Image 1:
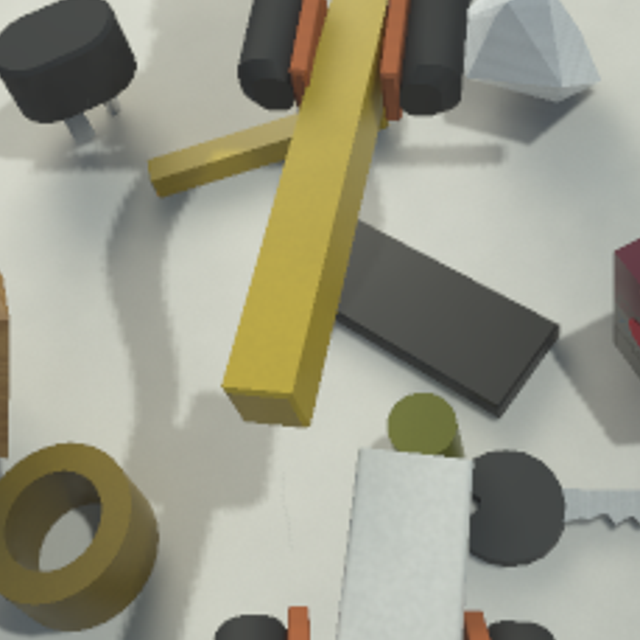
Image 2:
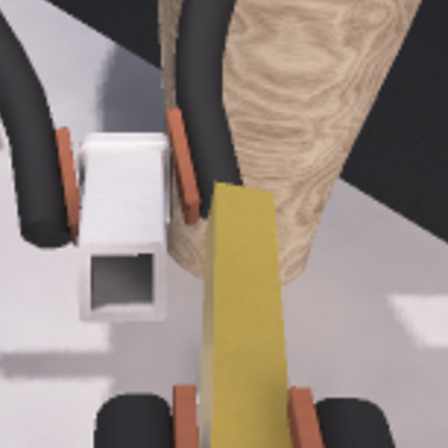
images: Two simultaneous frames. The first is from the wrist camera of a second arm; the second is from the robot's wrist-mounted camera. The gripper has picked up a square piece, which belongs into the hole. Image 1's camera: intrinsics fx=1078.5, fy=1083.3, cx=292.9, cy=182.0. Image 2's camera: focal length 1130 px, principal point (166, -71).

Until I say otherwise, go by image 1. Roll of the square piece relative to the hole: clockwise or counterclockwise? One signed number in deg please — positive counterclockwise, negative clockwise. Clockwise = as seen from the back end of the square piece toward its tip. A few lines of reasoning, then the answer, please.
Across its tip, its midline runs from (235, 407) to (296, 414)
Matched to the hole, that would run from (233, 405) to (297, 416)
So it's rolled about 10° clockwise
Answer: -10
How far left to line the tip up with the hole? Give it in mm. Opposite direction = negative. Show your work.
Tip at (265, 410), hole at (415, 472)
Gap along the axis ≈ 0.9 mm
Pushed straight in, it lands at (263, 419)
Its miss has a component of 156.9 px left
Scale that way ≈ 8.96 px/mm
Offset = 156.9 / 8.96 = 17.5 mm
Answer: -17.5
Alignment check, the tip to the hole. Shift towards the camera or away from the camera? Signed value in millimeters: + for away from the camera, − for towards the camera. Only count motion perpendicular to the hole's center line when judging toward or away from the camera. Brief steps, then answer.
Image 1: tip at (265, 410), hole at (415, 472)
Image 2: tip at (239, 210), hole at (122, 282)
Let g be the gap along the axis, d the offset away from image 1's camera, and s the offset to the right in image 1
s ≈ -17.5 mm
In image 1 it looks 4.5 mm out along the axis: 0.95 g - 0.32 d - 0.02 s = 4.5
In image 2 it looks -9.9 mm out along the axis: 0.54 g + 0.84 d + 0.12 s = -9.9
Solving: g = 1.0 mm, d = -9.9 mm
Answer: +9.9
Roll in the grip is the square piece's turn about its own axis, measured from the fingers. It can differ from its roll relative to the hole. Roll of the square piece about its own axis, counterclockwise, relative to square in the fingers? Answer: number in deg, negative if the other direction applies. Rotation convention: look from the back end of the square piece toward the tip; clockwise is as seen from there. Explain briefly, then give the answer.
Across its tip, its midline runs from (235, 407) to (296, 414)
Square in the fingers, that would run from (234, 405) to (297, 416)
So it's rolled about 8° clockwise
Answer: -8
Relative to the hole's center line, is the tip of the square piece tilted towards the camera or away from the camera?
Towards
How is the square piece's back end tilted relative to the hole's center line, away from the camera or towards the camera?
Away
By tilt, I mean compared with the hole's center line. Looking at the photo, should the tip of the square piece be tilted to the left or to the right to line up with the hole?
To the right.
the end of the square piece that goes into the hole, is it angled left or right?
left
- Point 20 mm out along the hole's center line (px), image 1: (429, 316)
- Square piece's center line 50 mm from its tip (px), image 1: (352, 70)
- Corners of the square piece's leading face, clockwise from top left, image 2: (218, 183), (269, 193), (259, 237), (209, 228)
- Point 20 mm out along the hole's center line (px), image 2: (119, 372)
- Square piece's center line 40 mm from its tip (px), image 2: (243, 414)
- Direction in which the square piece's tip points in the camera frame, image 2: [0.05, -0.30, 0.95]
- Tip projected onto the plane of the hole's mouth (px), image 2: (238, 207)
